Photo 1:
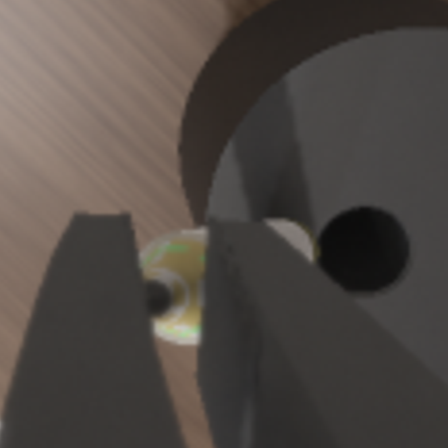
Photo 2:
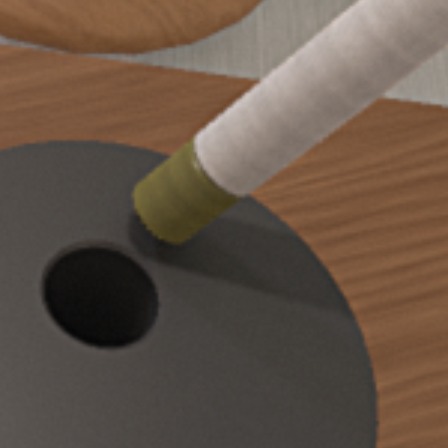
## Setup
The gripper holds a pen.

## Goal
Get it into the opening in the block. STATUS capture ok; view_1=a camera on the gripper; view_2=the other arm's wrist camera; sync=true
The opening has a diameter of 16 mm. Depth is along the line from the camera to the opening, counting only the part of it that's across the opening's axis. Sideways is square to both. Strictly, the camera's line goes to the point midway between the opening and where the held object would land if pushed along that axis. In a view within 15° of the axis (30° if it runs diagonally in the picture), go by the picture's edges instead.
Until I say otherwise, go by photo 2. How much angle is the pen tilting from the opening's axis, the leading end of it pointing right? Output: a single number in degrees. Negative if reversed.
-21
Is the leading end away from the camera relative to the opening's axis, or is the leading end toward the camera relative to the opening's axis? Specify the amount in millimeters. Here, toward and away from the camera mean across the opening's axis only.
Away, 13.9 mm
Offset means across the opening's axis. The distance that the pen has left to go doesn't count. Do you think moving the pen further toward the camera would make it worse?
No
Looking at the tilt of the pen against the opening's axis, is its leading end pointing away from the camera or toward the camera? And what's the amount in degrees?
Toward, 17°
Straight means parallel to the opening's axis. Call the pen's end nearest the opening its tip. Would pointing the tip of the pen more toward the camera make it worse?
Yes
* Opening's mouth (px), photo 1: x=364, y=252
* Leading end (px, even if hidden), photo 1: x=287, y=249
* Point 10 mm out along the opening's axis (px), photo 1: x=380, y=277
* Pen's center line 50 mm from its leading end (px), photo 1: x=254, y=261
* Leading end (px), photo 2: x=157, y=215
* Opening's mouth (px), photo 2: x=102, y=293
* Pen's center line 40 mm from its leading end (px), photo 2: x=399, y=26
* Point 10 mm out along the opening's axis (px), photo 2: x=122, y=255
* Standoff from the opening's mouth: 2.7 mm
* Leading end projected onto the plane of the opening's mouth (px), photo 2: x=151, y=226
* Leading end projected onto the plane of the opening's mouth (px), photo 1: x=284, y=242
